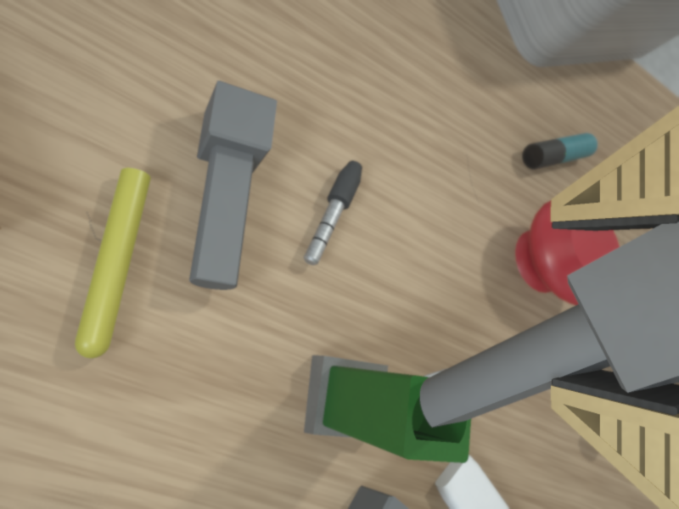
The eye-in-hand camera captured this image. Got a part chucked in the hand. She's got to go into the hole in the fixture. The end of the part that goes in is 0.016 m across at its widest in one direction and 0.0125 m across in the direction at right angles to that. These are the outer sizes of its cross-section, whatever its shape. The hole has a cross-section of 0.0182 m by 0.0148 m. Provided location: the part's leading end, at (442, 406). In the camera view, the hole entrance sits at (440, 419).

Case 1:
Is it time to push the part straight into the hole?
No. Tilt the part's rear end 24 degrees toward the bottom of the picture and 5 degrees to the near side, pivoting on its leading end. Twist it 12 degrees clockwise, as seen from its rear end. Shift the part 3.4 mm toward the bottom of the picture and 3.6 mm to the far side. Then slide it straight in.
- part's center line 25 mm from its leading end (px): (518, 374)
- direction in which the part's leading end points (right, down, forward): [-0.55, 0.50, 0.66]
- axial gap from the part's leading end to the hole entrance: 4.7 mm
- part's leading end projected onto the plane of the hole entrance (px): (431, 404)
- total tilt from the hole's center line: 25 degrees
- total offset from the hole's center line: 5.0 mm
